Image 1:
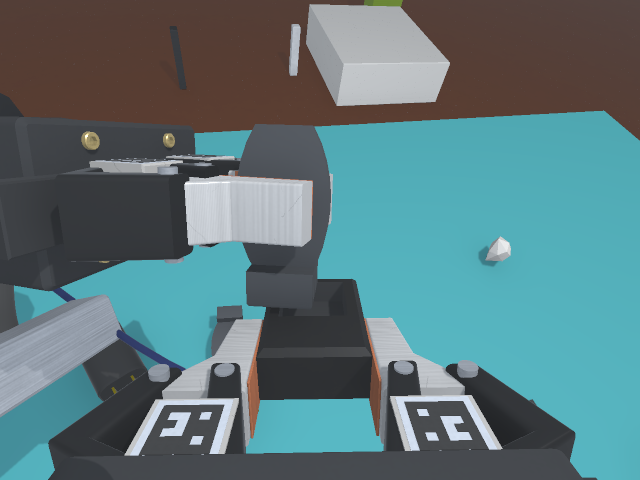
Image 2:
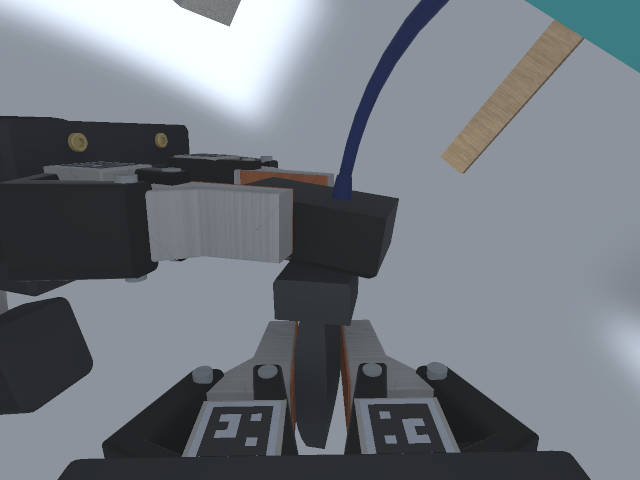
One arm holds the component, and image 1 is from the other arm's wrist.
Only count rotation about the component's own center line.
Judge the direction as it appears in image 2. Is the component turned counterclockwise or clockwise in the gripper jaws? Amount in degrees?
clockwise, 12°
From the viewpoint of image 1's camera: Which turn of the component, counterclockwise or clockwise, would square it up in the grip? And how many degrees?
clockwise, 12°
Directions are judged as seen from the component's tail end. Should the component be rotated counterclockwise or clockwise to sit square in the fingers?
clockwise
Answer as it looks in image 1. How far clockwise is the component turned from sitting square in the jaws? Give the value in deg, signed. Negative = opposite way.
-12
